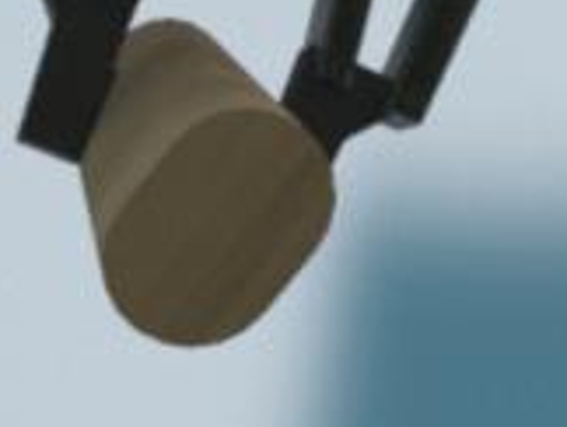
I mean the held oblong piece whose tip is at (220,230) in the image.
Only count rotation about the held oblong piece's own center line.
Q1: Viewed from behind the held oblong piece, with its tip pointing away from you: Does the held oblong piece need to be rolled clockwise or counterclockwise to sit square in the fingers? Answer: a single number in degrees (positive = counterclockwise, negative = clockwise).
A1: -15.1

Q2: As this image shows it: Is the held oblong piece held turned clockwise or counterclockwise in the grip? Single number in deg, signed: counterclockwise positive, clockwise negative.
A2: -15.1

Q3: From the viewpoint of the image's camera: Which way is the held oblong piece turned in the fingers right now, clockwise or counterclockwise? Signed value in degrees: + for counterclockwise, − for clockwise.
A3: -15.1

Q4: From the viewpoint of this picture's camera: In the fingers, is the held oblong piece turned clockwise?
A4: yes
